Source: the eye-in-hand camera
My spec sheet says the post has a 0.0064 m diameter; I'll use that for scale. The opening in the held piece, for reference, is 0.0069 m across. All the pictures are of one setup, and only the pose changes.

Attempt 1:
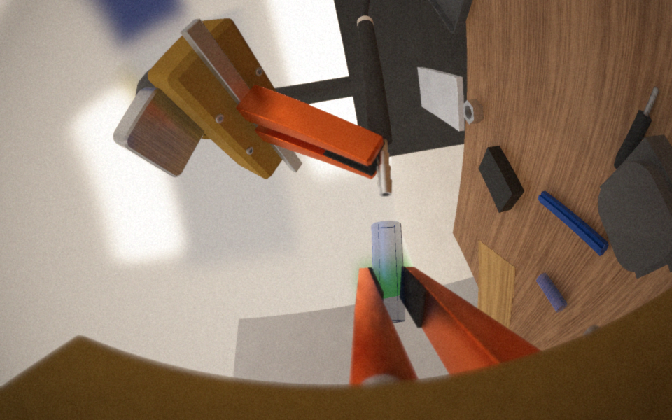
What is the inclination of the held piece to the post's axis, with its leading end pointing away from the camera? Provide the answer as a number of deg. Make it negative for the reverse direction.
-2
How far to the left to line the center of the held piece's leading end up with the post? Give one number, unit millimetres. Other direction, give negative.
-0.6
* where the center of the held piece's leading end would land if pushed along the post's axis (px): (384, 198)
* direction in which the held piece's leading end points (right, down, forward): [0.00, -0.95, 0.32]

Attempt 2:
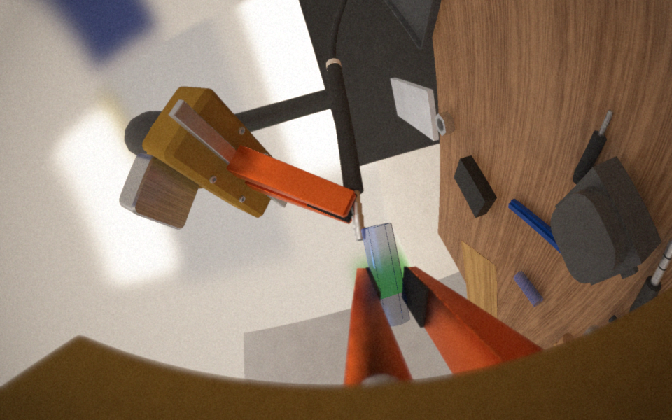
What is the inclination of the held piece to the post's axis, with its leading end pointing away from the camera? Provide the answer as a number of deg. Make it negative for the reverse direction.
-12
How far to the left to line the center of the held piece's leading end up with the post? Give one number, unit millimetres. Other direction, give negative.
7.6
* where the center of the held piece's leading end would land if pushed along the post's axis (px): (375, 219)
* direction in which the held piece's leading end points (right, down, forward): [-0.19, -0.97, 0.15]

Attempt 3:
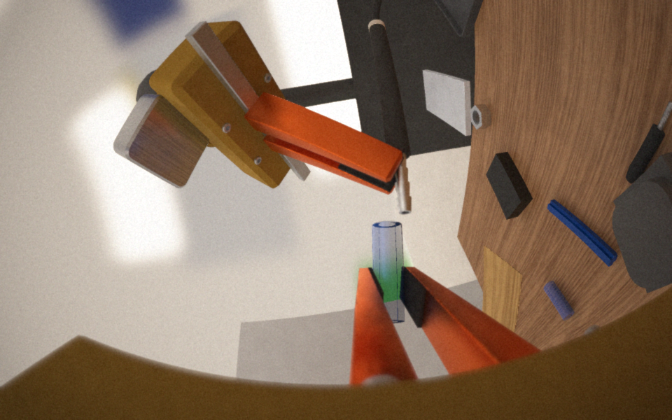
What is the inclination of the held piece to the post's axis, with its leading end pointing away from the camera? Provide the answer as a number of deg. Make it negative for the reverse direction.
-3
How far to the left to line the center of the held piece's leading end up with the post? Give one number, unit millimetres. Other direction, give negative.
-7.7
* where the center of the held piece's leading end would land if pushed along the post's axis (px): (386, 217)
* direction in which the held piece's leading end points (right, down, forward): [0.01, -0.95, 0.30]

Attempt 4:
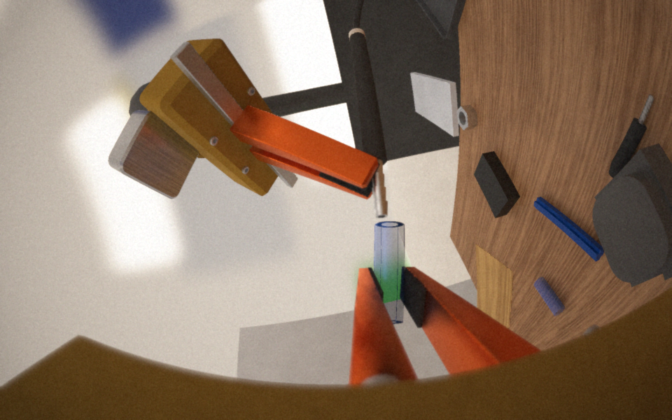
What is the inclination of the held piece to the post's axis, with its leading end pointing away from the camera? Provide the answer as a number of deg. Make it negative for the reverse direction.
-4
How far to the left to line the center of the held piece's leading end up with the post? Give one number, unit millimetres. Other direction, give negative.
2.9
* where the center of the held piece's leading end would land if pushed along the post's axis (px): (388, 214)
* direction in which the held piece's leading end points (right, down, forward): [0.05, -0.96, 0.28]

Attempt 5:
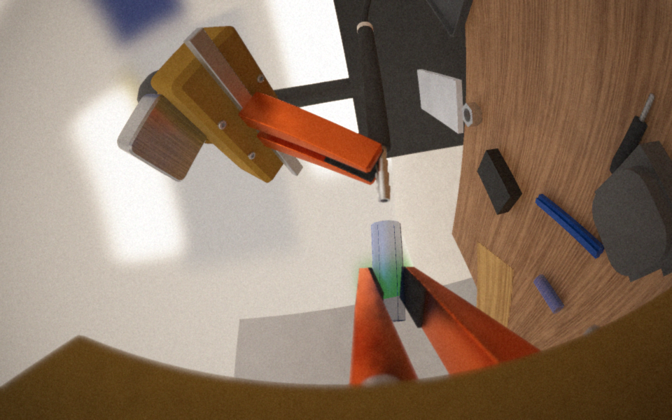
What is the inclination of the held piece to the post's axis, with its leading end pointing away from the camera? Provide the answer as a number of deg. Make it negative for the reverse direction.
0
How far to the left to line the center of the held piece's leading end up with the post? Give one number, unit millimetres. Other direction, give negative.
0.0
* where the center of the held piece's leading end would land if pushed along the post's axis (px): (384, 200)
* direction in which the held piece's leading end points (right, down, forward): [0.00, -0.94, 0.35]

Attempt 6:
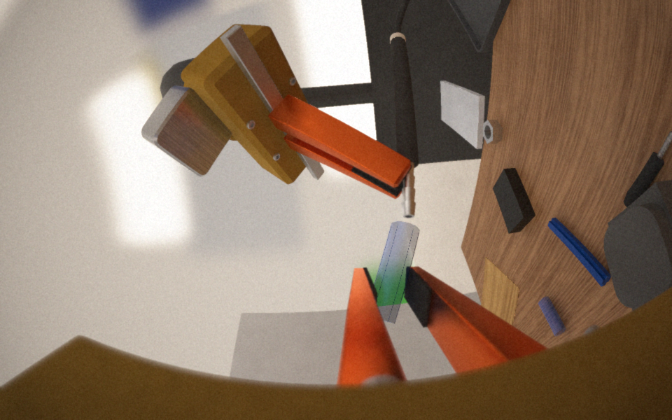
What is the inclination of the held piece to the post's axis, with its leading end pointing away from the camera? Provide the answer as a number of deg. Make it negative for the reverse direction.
4
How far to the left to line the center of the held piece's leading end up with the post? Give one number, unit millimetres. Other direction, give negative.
-1.4
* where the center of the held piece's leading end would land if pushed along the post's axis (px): (405, 213)
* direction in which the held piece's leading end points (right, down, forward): [0.32, -0.89, 0.34]
